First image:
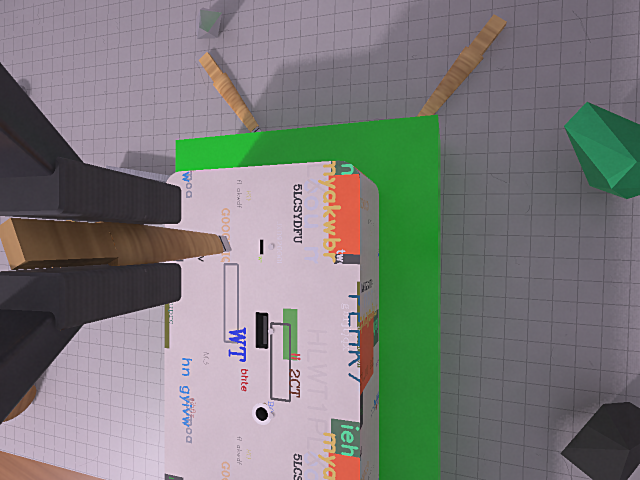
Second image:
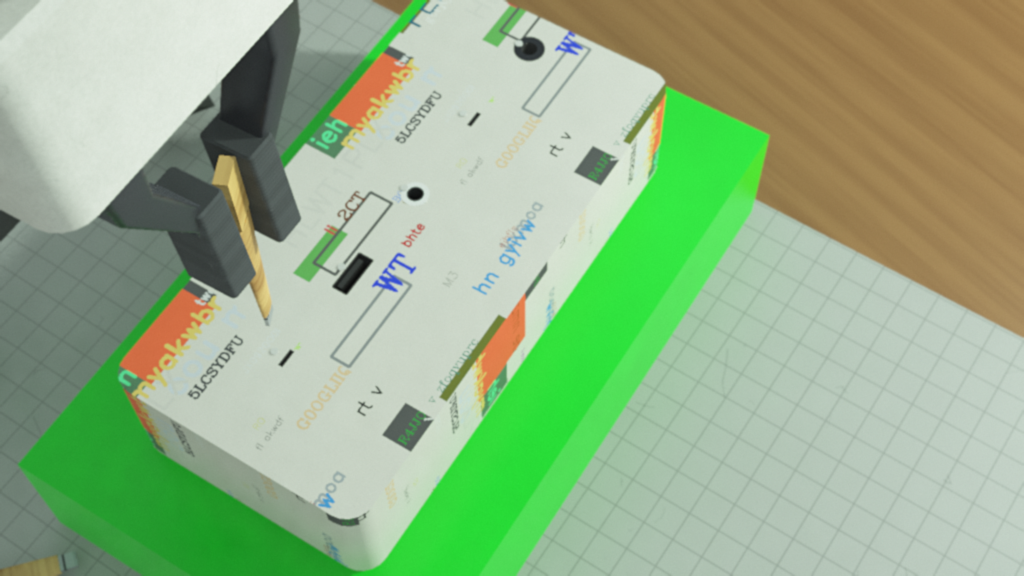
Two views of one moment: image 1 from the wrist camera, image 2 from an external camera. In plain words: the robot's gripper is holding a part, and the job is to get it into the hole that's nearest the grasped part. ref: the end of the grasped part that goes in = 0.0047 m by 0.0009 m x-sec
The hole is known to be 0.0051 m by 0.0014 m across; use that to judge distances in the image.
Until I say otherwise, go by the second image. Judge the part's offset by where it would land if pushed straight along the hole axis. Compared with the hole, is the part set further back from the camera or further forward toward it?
Further forward
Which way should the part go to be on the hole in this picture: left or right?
right
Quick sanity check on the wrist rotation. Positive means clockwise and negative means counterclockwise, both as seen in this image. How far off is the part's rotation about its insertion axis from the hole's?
-26°
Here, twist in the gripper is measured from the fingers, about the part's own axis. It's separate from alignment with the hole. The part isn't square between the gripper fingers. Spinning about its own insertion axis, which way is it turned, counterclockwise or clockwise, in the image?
counterclockwise
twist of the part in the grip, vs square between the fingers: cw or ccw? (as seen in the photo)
ccw
